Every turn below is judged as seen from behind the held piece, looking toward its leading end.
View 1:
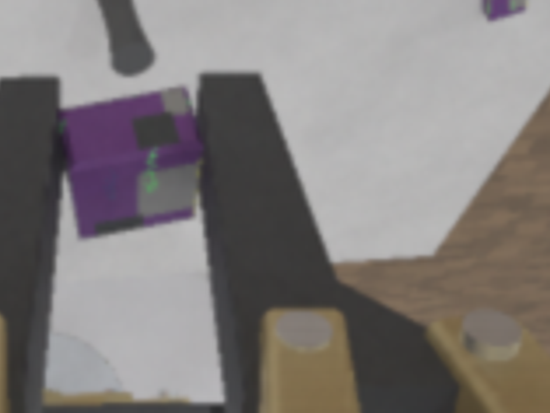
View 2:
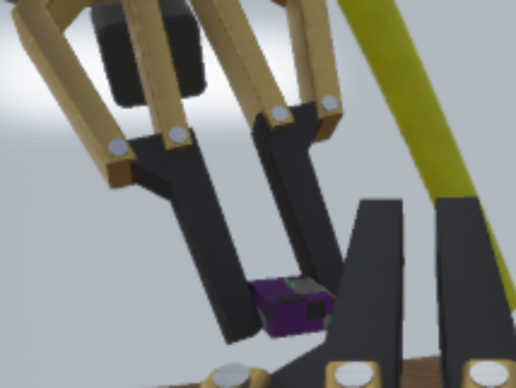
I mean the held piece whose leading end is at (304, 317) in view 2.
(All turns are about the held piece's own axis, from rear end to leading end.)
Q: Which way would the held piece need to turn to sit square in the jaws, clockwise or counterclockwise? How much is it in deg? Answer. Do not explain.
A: clockwise, 11°

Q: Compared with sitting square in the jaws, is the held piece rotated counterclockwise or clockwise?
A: counterclockwise

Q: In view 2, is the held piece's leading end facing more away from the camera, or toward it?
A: toward

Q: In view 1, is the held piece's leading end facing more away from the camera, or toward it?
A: away
